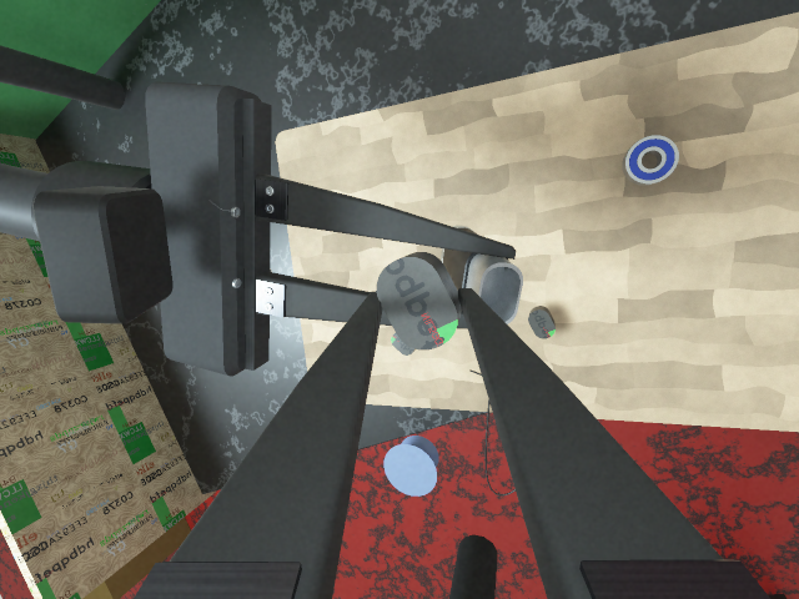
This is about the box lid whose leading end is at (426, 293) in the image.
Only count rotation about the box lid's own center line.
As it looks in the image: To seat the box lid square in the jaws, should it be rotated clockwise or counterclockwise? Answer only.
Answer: clockwise
